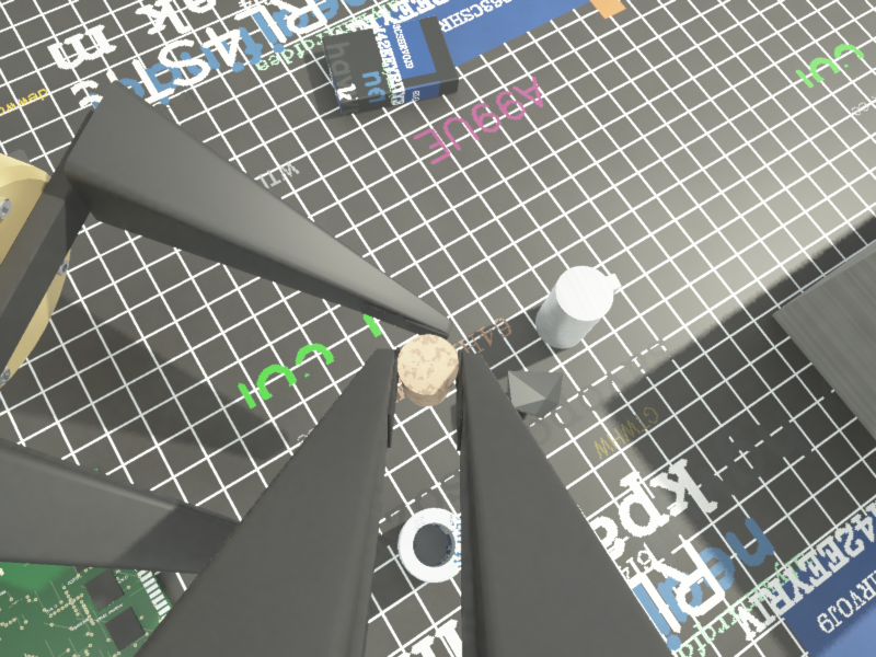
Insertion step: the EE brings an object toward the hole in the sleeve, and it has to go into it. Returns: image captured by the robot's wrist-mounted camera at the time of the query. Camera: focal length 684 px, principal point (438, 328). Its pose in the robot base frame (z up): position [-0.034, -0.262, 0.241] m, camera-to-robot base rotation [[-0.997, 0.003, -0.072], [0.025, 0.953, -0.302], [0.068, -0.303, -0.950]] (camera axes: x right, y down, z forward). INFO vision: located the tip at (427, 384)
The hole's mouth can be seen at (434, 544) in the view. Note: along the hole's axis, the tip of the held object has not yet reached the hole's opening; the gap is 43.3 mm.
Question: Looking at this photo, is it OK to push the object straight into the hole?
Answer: Not yet. Swing the object's back end 3° right and 4° up in the image, pivoting on its tip. Shift the object 4.6 mm right and 38.4 mm down in the image. Then push it straight in.

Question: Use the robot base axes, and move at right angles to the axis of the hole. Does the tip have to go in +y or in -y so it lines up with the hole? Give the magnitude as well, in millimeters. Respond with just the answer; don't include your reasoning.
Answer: +y, 38.5 mm

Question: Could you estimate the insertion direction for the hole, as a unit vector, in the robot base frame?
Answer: [0.00, 0.00, -1.00]

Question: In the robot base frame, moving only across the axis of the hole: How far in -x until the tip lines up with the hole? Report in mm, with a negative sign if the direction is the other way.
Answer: 3.6

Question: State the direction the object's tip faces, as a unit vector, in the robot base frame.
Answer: [-0.05, -0.06, -1.00]

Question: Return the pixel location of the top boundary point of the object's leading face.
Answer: (427, 361)

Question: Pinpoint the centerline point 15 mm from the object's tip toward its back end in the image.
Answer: (427, 373)

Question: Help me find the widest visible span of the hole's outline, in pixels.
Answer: 45 px

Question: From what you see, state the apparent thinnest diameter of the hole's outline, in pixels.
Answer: 43 px

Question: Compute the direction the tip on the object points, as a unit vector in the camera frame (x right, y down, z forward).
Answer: [-0.02, 0.24, 0.97]

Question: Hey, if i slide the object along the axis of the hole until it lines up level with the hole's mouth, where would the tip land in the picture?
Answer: (419, 415)
